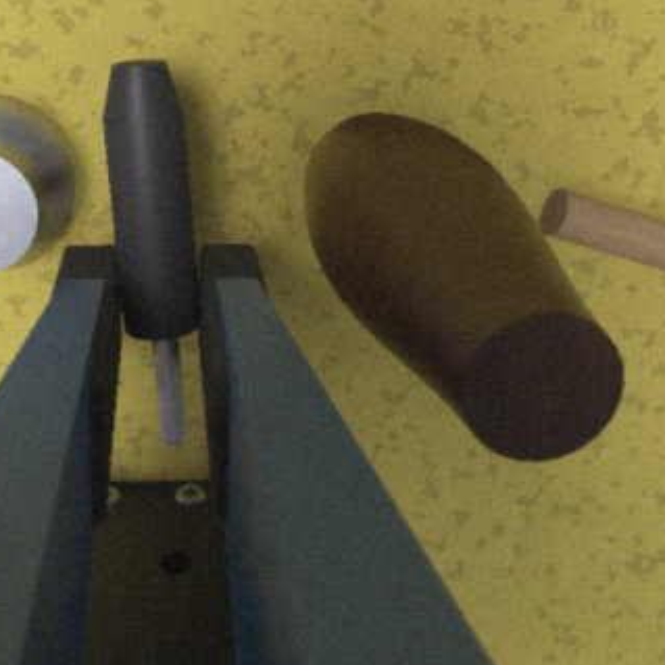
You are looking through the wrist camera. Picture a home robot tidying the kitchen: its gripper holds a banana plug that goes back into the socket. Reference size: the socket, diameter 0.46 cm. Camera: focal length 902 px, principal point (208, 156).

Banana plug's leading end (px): (173, 439)
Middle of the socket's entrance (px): (175, 563)
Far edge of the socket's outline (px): (175, 552)
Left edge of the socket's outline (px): (159, 563)
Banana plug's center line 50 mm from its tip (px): (141, 97)
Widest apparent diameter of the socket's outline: 31 px
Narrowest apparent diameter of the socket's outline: 22 px
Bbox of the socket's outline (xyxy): [159, 552, 191, 574]
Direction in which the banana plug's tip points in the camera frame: [0.07, 0.97, 0.24]
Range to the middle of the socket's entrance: 14.4 cm
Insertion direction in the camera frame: [-0.01, 0.97, 0.25]
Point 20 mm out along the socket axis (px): (176, 441)
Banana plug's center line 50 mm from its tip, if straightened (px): (175, 97)
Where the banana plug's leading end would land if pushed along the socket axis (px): (173, 548)
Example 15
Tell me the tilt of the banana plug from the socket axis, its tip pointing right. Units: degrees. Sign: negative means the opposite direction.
5
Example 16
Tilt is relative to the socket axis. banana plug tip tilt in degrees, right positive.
5
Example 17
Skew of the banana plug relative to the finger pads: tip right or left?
Right
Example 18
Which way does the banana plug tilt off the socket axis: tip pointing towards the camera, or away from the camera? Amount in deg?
Towards, 1°
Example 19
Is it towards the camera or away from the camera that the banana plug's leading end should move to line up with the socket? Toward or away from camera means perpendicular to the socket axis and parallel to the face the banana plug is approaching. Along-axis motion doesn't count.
Towards
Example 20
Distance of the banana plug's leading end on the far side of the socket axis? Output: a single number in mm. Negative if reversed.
3
